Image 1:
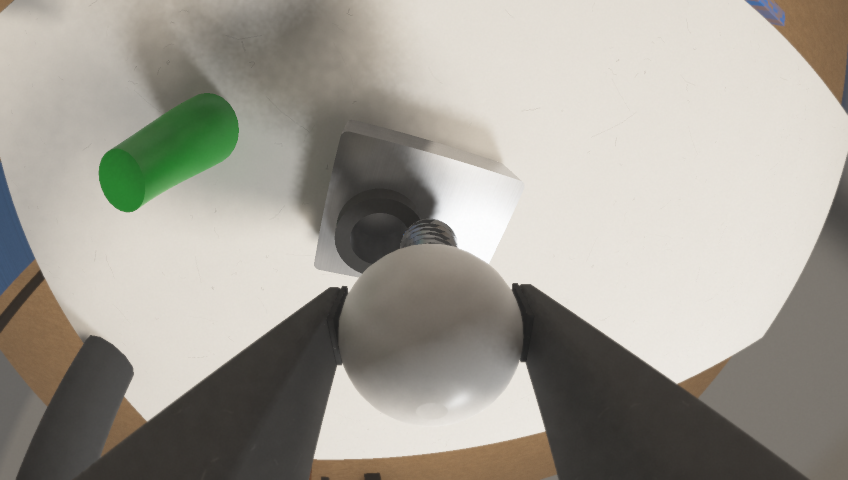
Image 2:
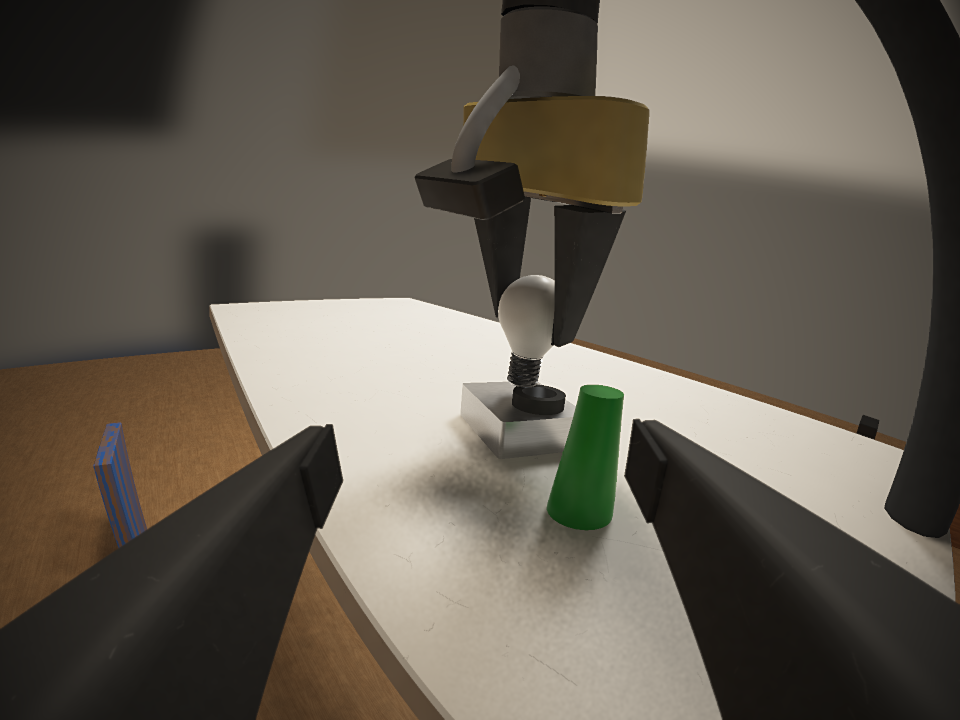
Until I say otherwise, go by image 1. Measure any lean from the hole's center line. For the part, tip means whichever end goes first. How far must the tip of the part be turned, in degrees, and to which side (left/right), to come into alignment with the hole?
8.0 degrees, left
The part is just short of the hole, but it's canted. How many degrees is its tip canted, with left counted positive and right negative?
-8.0°
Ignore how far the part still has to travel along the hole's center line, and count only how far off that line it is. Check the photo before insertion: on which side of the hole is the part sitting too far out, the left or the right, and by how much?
The right, 21.8 mm
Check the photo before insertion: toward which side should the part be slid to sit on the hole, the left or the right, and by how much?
The left, 21.8 mm
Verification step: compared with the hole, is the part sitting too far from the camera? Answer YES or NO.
YES
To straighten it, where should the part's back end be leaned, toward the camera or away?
It should be leaned away from the camera.
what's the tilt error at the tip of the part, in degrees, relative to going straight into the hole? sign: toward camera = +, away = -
-3.7°
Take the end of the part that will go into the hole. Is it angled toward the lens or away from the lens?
Away from the lens
